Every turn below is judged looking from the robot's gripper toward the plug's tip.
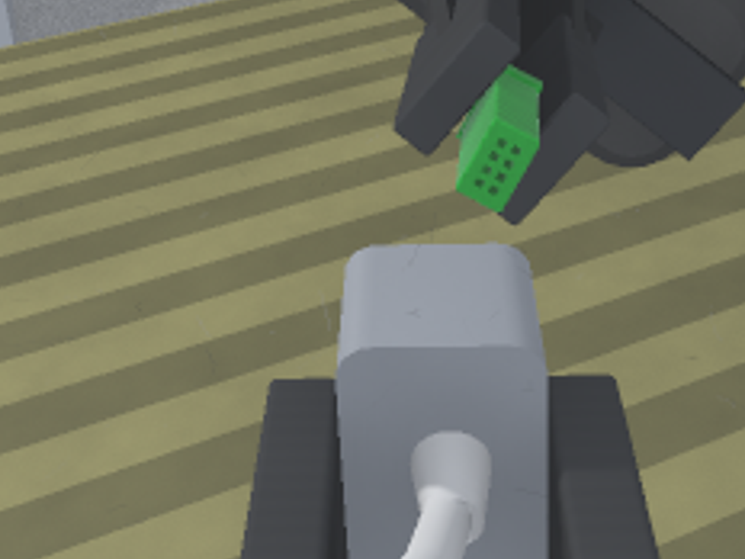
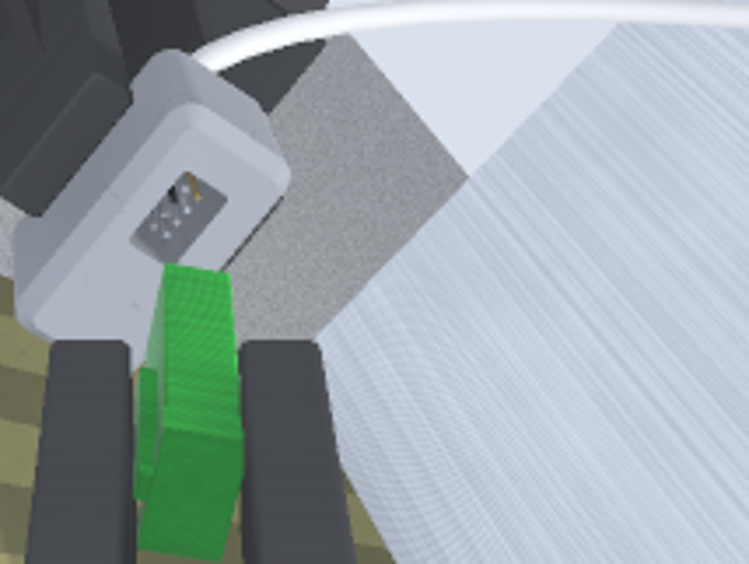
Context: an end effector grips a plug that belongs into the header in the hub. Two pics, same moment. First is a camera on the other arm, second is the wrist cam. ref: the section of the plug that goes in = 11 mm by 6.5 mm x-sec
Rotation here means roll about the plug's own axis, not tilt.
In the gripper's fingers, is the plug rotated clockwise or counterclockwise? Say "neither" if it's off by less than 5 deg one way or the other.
clockwise
